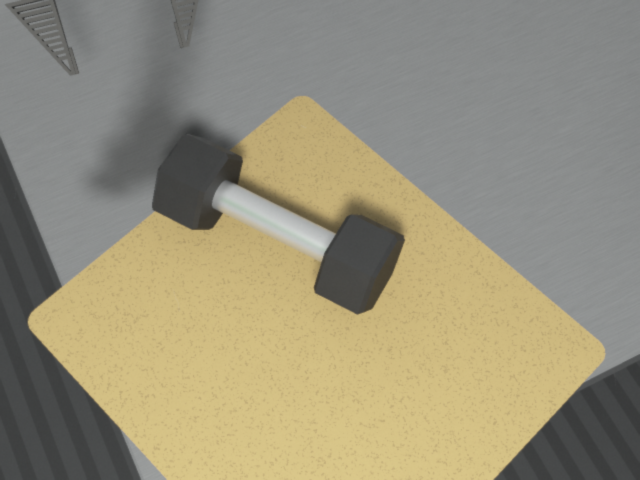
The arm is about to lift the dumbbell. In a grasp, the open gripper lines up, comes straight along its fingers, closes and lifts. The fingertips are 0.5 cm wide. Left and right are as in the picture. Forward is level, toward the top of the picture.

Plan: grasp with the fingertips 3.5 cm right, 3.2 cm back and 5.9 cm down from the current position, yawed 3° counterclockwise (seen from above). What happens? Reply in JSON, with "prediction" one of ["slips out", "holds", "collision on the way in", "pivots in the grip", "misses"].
{"prediction": "misses"}
